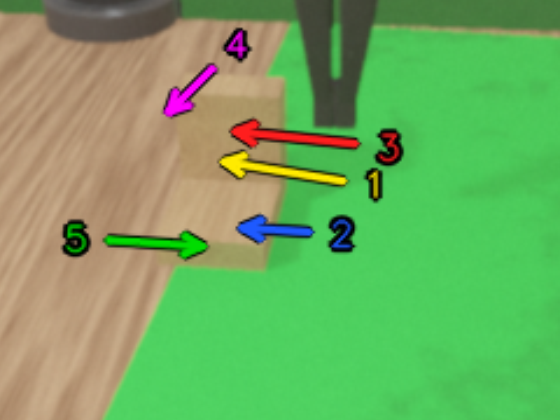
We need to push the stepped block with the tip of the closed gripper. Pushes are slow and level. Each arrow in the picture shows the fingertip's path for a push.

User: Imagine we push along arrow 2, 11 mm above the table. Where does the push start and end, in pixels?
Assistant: From (309, 232) to (242, 227)

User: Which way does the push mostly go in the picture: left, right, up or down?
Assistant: left

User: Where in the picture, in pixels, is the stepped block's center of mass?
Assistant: (229, 170)

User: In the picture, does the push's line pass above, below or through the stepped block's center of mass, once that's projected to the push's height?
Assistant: Below it

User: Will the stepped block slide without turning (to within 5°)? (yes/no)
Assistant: no
